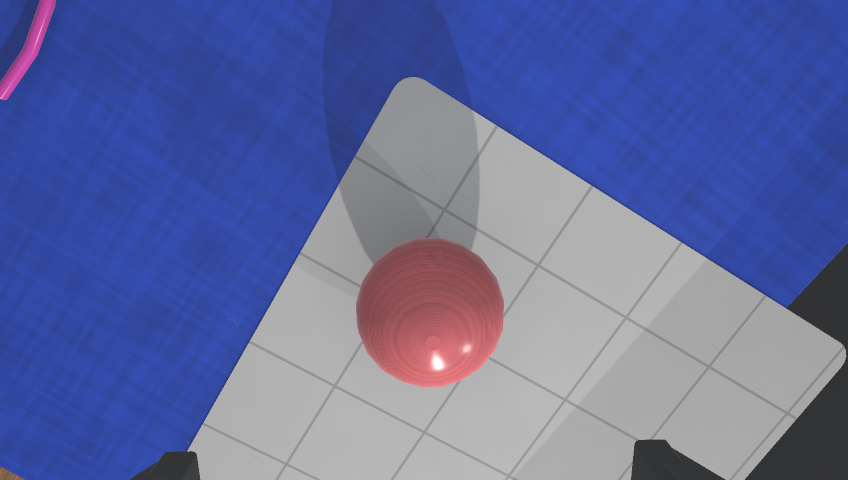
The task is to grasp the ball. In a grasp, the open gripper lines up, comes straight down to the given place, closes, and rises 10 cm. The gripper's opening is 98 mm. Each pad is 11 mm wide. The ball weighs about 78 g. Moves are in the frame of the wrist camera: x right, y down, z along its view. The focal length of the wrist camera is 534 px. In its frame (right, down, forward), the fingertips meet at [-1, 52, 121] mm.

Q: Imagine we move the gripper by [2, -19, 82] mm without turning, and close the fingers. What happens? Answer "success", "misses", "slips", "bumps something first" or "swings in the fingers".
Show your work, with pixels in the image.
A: Open fingertips: [297, 331] and [554, 326]
Their height above the table: 56 mm
Way in: clear.
The fingers overlap it by 7 mm from their tips.
They meet a corner or a slope.
That's too steep for friction to hold.
Answer: slips

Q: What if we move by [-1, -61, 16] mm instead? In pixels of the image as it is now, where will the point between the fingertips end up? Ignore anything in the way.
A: [415, 205]

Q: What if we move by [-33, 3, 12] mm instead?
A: [286, 462]

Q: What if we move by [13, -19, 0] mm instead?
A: [475, 388]

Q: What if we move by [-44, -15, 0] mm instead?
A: [223, 404]
